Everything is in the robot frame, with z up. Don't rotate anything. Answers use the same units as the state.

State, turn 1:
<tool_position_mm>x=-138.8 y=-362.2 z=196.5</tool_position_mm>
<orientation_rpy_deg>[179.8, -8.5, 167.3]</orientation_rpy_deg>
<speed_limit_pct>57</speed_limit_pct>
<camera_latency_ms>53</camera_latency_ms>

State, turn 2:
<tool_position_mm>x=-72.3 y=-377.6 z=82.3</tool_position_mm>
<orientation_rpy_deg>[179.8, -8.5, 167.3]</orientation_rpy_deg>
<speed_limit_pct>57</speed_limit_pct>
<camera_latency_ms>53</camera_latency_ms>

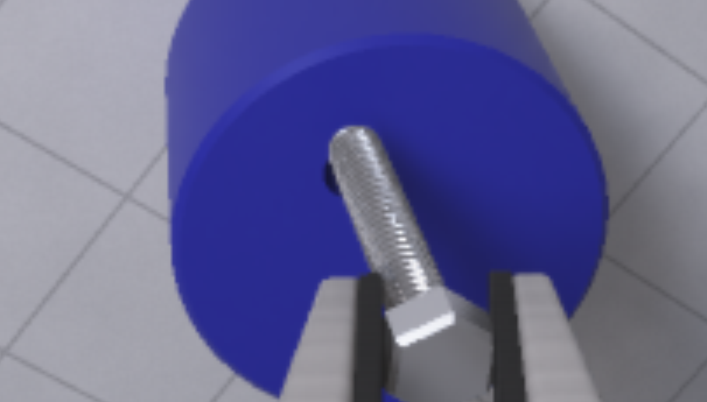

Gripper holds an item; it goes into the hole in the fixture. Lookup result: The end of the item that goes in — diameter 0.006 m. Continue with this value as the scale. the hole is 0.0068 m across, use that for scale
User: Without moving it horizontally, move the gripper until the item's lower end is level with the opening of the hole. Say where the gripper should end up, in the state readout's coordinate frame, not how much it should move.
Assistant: x=-72.3 y=-377.6 z=79.6
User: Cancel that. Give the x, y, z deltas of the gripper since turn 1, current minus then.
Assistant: x=66.5 y=-15.4 z=-114.2
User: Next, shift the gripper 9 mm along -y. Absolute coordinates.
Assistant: x=-72.3 y=-386.6 z=82.3
